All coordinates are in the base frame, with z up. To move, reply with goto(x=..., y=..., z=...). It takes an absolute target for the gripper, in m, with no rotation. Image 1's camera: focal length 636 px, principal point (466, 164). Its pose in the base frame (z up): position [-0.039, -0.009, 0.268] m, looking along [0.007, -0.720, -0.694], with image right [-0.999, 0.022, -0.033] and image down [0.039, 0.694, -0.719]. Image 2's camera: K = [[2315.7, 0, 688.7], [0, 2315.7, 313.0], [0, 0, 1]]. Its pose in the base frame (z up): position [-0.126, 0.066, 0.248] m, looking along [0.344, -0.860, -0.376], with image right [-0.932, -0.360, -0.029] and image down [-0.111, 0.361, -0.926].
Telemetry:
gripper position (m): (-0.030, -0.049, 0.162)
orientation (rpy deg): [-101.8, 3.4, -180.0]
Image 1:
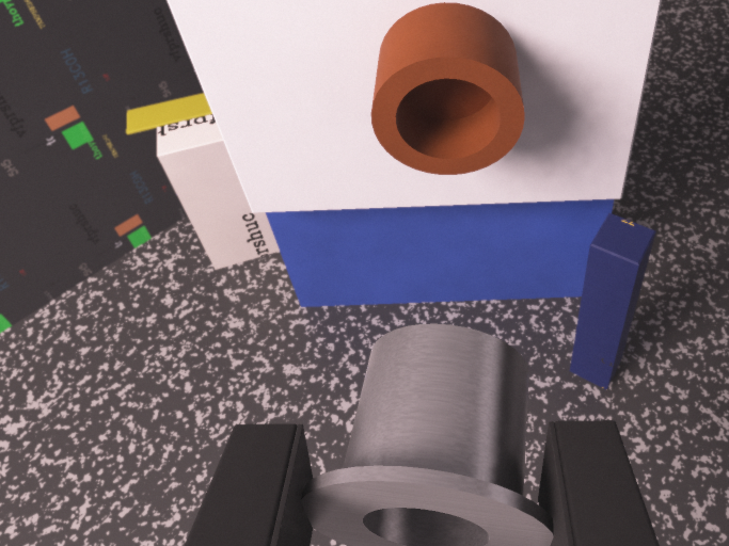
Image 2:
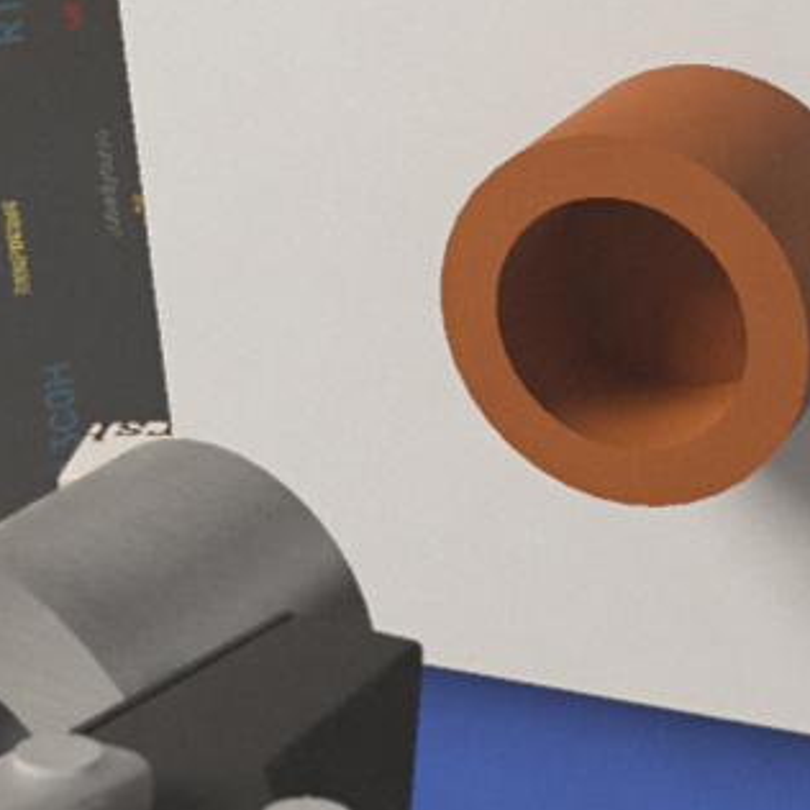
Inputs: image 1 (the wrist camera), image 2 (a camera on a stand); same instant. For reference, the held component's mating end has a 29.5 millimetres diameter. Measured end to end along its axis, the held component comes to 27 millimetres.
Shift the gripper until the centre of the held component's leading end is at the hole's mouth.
goto(x=-0.029, y=-0.129, z=0.154)
